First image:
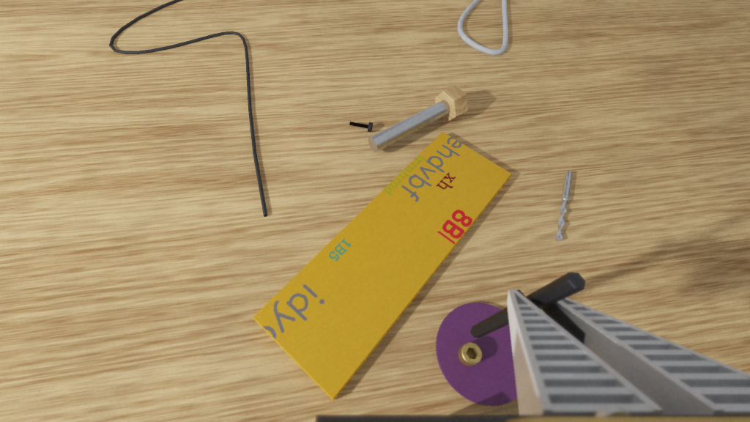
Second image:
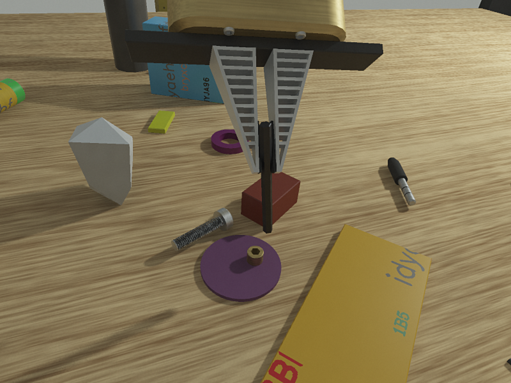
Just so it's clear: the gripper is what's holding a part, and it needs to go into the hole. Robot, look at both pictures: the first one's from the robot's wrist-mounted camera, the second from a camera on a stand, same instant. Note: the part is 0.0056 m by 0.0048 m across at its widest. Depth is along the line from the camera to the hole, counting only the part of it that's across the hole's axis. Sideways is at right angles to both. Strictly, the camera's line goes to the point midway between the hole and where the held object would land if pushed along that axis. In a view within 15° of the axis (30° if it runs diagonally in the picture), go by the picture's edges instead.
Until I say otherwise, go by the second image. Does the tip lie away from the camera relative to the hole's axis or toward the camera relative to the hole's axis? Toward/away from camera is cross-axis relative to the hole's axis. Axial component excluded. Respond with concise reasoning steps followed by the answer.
The second image: tip at x=267, y=230, hole at x=255, y=251
The first image: tip at x=475, y=332, hole at x=472, y=353
Let g be the gap along the axis, d the offset away from the second image's camera, and s the offset to the right in the second image
s ≈ 6.1 mm
In the second image it looks 12.4 mm out along the axis: 0.66 g + 0.75 d - 0.02 s = 12.4
In the first image it looks 5.6 mm out along the axis: 0.32 g - 0.57 d - 0.76 s = 5.6
Solving: g = 24.0 mm, d = -4.5 mm
Final answer: toward
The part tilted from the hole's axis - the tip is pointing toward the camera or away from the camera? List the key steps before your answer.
If it were straight, the part would be seen about 45° from end-on
It's seen about 42° from end-on
Its back end leans 45 - 42 = 3° toward the camera, so its tip points away from the camera
Final answer: away
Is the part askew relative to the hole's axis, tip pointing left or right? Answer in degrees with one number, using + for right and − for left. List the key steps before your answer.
Tip at x=267, y=230
50 mm back along its center line: x=266, y=159
If it were straight, that would be at x=276, y=157
The difference has a component of 9.9 px left
At about 2.08 px/mm, that's 9.9 / 2.08 = 4.8 mm
Its back end leans asin(4.8 / 50) = 6° that way, so its tip points right
Final answer: +6
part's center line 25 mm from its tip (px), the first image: x=501, y=319
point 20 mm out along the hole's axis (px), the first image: x=485, y=347
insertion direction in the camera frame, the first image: [-0.04, 0.50, 0.86]
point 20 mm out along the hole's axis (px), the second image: x=257, y=228
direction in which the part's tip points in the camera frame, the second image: [0.04, 0.76, 0.65]
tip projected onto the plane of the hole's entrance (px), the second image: x=264, y=257
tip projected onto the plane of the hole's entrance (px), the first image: x=461, y=340
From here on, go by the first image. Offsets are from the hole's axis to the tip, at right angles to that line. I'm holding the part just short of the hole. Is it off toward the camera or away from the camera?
It's off toward the camera.
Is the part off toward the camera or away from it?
toward
